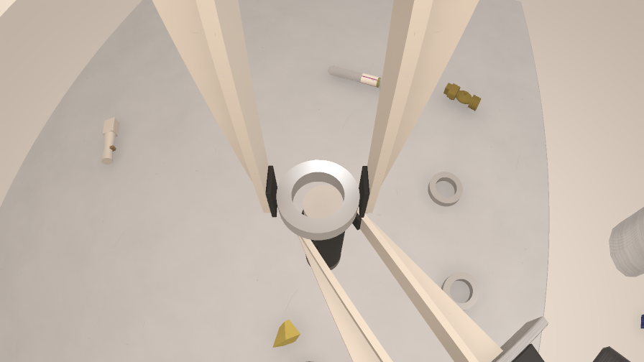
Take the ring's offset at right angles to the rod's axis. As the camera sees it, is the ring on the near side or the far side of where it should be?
the near side
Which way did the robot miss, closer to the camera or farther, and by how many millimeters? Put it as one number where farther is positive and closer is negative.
-10.3 mm
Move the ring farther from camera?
Yes
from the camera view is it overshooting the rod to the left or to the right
to the left
